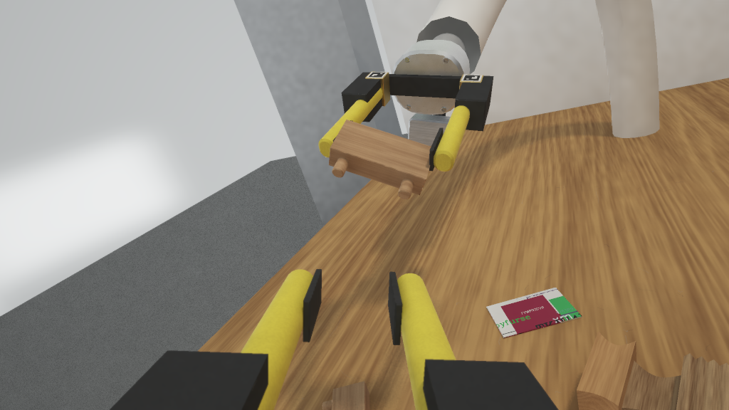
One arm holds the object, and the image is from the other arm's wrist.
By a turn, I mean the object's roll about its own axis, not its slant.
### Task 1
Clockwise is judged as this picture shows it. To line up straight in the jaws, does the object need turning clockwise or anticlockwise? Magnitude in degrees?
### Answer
anticlockwise, 17 deg
